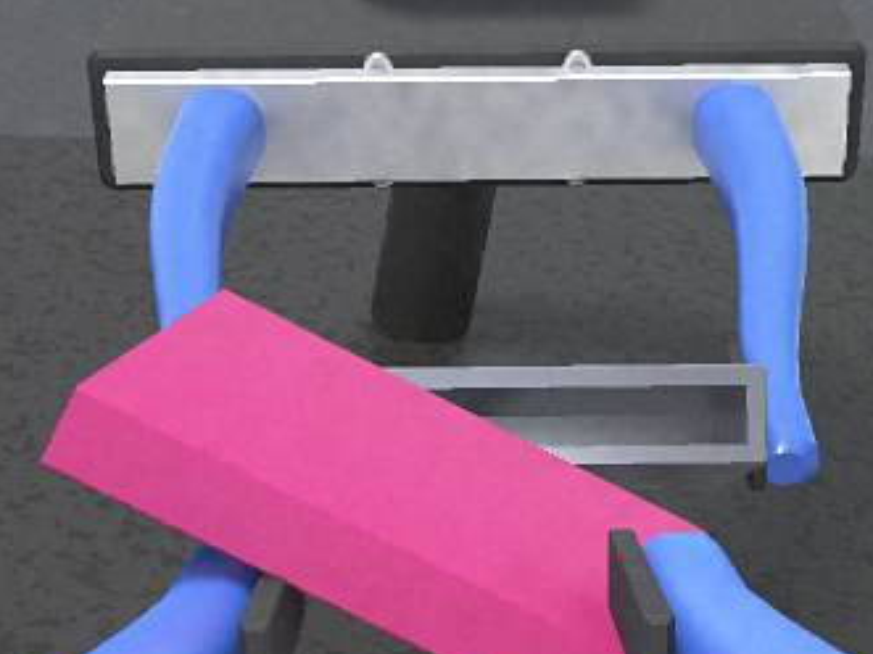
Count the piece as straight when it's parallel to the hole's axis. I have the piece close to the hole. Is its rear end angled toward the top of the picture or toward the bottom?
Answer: Bottom
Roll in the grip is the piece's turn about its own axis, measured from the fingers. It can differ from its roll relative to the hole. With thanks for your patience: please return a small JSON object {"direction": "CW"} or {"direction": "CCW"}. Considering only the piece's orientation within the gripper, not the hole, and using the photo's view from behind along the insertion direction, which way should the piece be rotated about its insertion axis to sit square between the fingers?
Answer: {"direction": "CCW"}
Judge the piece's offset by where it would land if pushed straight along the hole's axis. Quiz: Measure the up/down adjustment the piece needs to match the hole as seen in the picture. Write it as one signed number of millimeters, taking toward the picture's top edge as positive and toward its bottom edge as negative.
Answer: +2 mm
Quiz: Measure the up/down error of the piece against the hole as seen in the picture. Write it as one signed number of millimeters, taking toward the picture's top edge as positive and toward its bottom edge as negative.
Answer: -2 mm
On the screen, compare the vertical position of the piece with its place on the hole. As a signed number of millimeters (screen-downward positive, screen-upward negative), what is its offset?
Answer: +2 mm
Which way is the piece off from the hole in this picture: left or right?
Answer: left
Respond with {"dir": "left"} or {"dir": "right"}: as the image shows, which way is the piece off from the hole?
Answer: {"dir": "left"}
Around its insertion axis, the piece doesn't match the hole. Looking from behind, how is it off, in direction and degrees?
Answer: Clockwise by 28°
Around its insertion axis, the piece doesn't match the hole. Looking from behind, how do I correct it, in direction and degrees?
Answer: Counter-clockwise by 28°
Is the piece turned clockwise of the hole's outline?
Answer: Yes.
